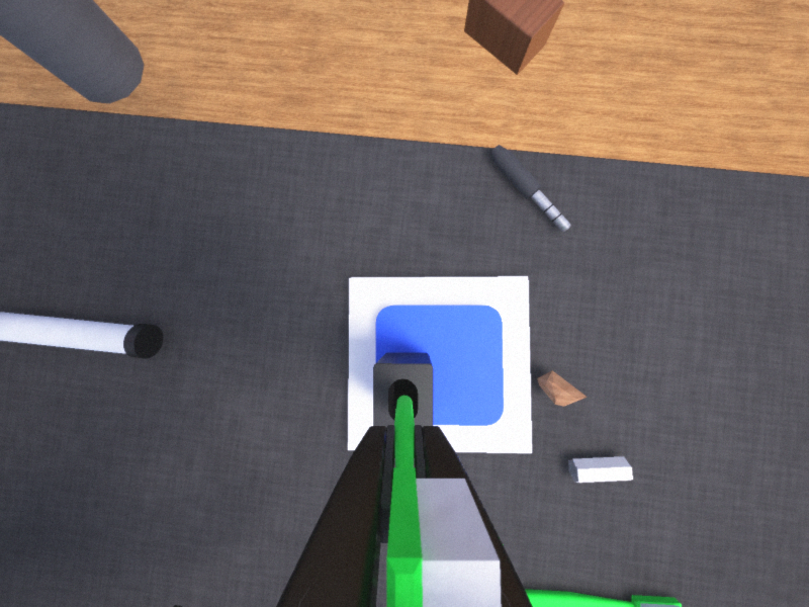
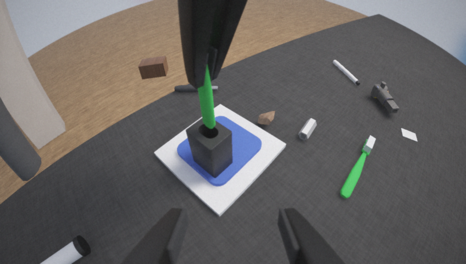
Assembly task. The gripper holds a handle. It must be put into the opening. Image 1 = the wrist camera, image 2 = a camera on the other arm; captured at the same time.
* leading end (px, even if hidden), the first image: (404, 408)
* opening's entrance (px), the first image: (403, 401)
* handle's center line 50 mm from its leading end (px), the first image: (404, 453)
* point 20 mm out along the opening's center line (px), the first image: (400, 415)
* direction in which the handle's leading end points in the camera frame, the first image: [0.00, 0.10, 0.99]
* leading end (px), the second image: (209, 126)
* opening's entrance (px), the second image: (208, 130)
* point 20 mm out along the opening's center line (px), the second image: (205, 113)
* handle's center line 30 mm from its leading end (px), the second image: (205, 96)
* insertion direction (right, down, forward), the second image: [0.01, 0.67, 0.74]
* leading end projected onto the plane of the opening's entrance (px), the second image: (210, 131)
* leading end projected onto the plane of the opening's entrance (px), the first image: (405, 404)
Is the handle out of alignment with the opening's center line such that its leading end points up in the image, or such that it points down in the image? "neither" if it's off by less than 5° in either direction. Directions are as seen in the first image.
neither
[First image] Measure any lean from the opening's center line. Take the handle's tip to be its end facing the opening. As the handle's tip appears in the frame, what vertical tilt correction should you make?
Tip tilted up
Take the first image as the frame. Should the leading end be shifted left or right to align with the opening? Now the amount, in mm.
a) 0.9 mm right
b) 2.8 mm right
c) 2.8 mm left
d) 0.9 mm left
d
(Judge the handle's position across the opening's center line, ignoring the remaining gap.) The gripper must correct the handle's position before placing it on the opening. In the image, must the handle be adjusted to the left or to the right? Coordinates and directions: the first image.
To the left
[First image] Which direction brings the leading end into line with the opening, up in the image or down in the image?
up
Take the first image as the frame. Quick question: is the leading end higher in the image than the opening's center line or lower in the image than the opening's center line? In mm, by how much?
lower, 1.6 mm
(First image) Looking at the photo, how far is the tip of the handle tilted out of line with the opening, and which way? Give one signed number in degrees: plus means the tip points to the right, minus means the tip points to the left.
-2°
